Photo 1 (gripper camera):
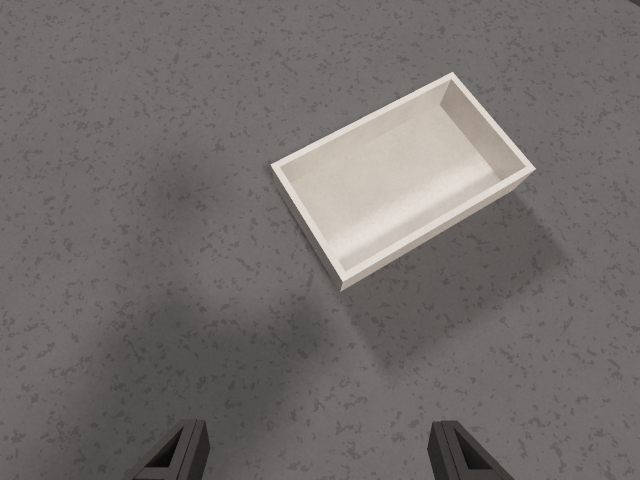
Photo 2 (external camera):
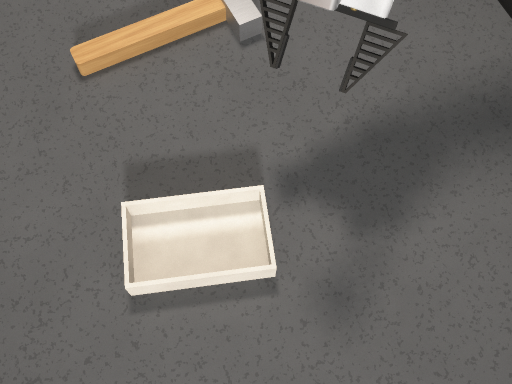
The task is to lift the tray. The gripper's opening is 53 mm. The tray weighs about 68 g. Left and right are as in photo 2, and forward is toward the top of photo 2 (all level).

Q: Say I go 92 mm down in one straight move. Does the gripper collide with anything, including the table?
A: No.
